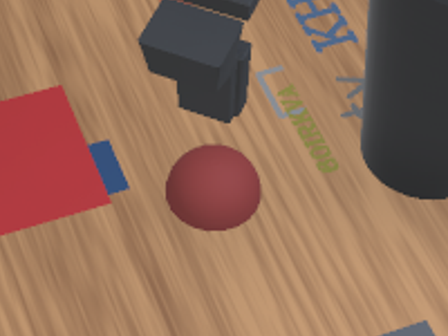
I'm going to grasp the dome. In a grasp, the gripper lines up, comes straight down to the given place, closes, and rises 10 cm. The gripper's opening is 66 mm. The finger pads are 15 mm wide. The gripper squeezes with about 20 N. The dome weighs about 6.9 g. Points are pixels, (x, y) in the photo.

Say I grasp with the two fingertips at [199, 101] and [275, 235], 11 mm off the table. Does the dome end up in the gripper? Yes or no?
No
